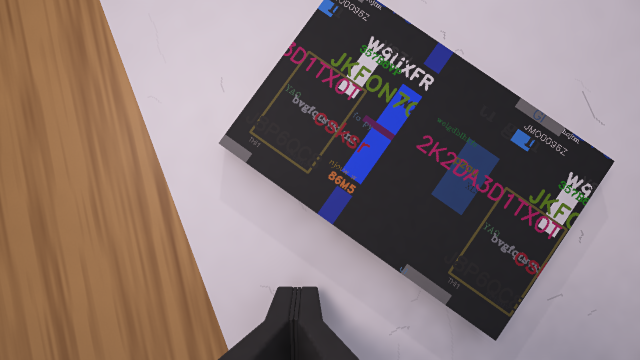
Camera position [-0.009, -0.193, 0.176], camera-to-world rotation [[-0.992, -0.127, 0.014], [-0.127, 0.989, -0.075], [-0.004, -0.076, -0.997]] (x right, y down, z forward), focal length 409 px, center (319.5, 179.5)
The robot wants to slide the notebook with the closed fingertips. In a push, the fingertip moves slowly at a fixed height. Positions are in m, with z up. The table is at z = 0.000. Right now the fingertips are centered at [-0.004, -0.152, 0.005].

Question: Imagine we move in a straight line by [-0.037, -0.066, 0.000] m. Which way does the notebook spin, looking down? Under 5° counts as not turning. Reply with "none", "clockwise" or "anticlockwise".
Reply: none

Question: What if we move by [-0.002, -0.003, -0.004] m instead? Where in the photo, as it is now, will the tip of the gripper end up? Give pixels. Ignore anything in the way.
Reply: [303, 301]

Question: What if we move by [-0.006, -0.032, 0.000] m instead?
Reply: [322, 233]
